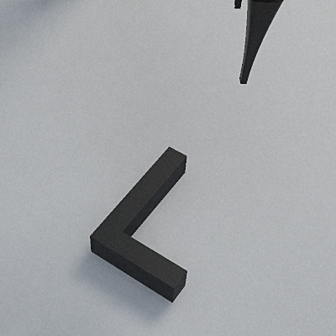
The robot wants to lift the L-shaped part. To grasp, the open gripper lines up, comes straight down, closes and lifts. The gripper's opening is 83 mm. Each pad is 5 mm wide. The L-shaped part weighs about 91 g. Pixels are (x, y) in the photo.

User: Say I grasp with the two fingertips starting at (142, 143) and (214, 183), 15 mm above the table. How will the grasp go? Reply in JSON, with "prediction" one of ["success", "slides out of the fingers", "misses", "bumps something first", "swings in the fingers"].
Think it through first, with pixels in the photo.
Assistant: Way in: clear.
The fingers overlap it by 11 mm from their tips.
Width at the pads: 19 mm
Once gripped, the pads press on it head-on.
Weight: about 91 g
Center of mass: (142, 223), 78 mm horizontally from the middle of where it's gripped
The pads can hold that.
Answer: {"prediction": "success"}
